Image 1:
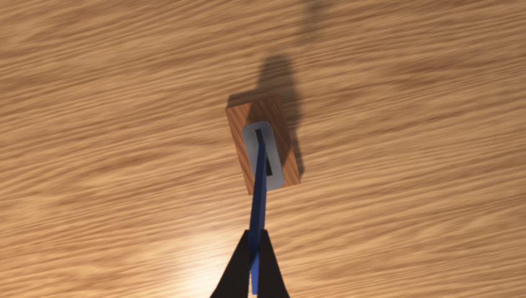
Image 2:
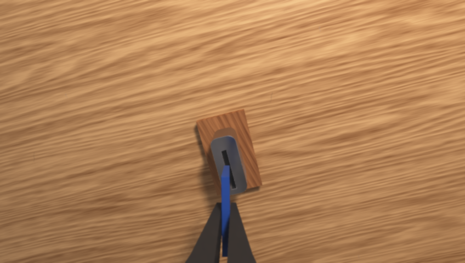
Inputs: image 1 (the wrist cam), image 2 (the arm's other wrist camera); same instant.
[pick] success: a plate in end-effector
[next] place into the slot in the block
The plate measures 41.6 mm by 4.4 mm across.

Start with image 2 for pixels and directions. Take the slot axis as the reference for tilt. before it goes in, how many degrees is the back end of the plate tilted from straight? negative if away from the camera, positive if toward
+17°
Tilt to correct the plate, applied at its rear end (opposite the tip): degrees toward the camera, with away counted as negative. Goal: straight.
-17°
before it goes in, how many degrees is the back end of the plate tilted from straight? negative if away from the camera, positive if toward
+17°
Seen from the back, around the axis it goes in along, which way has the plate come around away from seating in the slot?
Clockwise
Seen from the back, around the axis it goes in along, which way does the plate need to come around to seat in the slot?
Counterclockwise
